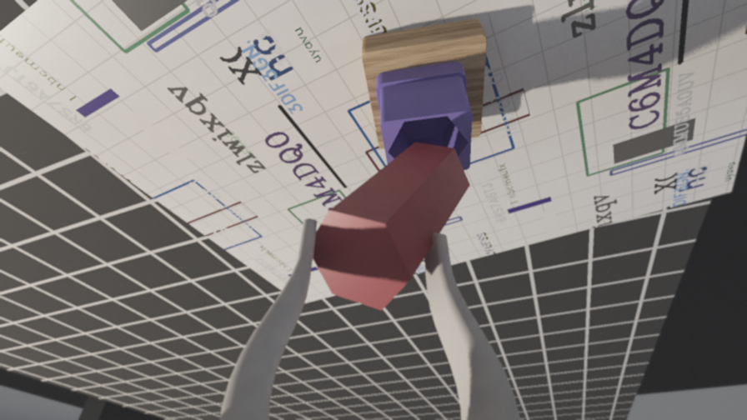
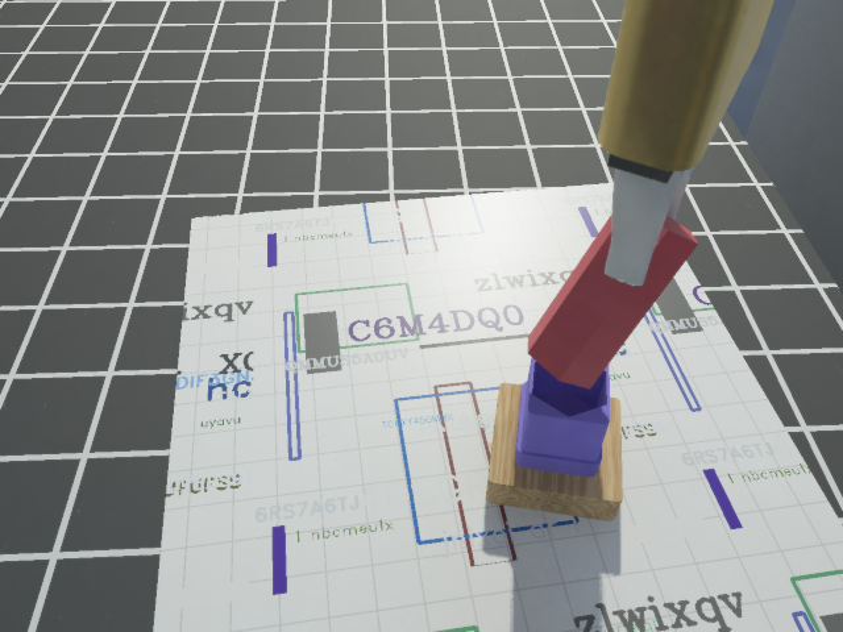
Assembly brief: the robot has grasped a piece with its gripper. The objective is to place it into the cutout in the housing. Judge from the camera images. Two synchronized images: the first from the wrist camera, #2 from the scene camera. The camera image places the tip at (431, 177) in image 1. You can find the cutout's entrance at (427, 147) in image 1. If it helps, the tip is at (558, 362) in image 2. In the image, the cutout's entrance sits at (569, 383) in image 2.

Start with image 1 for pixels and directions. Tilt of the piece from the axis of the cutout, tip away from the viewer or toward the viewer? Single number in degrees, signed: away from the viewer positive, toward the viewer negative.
27
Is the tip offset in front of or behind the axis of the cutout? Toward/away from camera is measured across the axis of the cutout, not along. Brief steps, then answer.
Image 1: tip at (431, 177), cutout at (427, 147)
Image 2: tip at (558, 362), cutout at (569, 383)
Let g be the gap along the axis, d the offset away from image 1's camera, and s the offset to the right in image 1
s ≈ -0.2 mm
In image 1 it looks 15.7 mm out along the axis: 0.65 g + 0.76 d = 15.7
In image 2 it looks -7.8 mm across the axis (right is positive): -0.98 d + 0.2 s = -7.8
Solving: g = 14.9 mm, d = 7.9 mm
Answer: behind
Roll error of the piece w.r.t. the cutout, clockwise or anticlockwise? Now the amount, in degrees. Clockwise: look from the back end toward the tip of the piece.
5° clockwise
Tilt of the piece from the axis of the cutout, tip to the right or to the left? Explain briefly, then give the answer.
Tip at (431, 177)
50 mm back along its center line: (394, 218)
If it were straight, that would be at (442, 258)
The difference has a component of 40.4 px to the left
At about 2.37 px/mm, that's 40.4 / 2.37 = 17.0 mm
Its back end leans asin(17.0 / 50) = 20° that way, so its tip points to the right
Answer: right
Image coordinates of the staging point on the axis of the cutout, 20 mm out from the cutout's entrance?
(431, 173)
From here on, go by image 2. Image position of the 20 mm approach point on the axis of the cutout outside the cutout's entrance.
(576, 357)
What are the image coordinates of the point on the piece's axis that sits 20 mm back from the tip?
(580, 330)
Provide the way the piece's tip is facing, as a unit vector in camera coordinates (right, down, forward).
[-0.47, 0.79, 0.39]
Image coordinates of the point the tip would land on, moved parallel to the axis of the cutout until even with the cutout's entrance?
(554, 381)
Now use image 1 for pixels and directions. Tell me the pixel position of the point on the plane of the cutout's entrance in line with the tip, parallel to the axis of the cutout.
(428, 158)
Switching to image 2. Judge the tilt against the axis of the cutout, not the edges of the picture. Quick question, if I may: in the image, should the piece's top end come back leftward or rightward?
It should come back 21° leftward.
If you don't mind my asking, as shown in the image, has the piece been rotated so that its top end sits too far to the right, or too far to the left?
Its top end sits 21° too far to the right.
